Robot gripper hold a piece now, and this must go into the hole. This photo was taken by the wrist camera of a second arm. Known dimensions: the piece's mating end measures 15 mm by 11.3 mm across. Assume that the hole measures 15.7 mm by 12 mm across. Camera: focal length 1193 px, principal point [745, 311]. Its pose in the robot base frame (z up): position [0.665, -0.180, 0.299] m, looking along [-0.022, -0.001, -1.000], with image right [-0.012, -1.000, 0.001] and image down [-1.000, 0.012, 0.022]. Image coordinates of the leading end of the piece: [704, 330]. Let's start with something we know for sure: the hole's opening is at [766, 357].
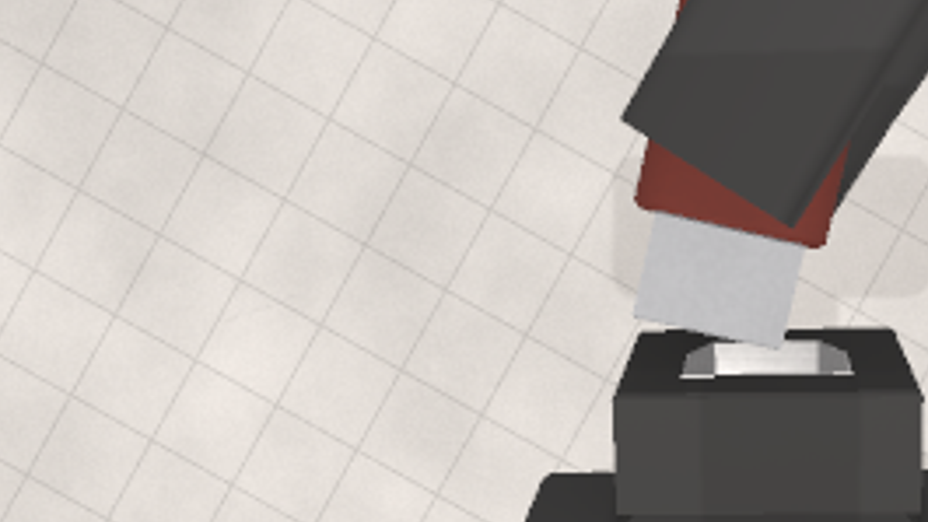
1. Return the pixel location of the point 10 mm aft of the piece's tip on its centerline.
[726, 235]
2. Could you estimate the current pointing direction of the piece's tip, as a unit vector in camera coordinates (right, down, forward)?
[-0.23, 0.97, 0.04]
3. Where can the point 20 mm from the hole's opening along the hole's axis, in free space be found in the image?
[764, 159]
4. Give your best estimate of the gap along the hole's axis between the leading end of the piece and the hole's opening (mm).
2.3 mm
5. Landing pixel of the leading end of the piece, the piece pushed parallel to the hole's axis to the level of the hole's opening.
[704, 351]
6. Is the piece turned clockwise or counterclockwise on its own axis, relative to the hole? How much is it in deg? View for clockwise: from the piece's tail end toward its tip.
Counterclockwise, 4°
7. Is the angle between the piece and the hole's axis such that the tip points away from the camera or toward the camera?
Toward
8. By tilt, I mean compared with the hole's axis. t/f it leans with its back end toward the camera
false
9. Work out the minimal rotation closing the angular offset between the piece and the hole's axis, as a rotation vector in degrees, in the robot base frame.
[-3, -11, 14]
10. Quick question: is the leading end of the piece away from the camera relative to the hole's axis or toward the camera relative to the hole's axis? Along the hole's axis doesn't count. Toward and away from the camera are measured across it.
Away
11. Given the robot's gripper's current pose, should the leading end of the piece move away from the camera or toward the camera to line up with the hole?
Toward
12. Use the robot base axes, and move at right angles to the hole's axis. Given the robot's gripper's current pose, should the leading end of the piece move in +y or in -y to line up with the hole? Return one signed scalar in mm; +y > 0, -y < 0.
-6.4
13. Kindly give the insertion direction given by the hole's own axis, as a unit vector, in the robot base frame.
[-0.98, 0.00, -0.21]
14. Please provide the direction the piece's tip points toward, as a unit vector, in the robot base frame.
[-0.97, 0.24, -0.02]
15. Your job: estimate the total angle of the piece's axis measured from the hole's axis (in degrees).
18°
